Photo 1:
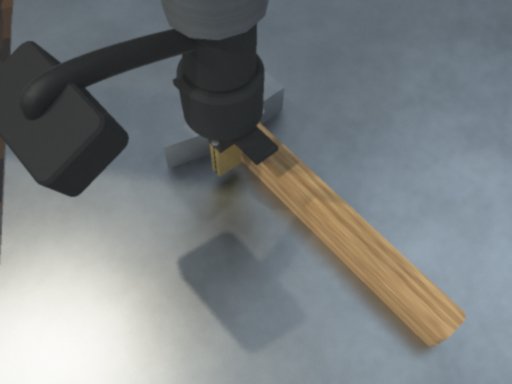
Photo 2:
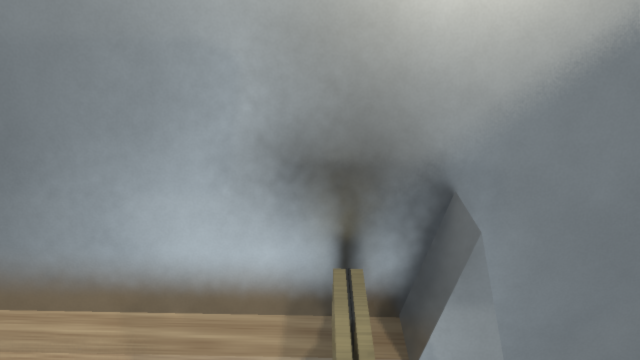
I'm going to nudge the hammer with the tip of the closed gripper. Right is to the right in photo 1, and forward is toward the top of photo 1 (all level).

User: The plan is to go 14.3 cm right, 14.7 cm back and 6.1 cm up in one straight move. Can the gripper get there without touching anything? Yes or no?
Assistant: Yes
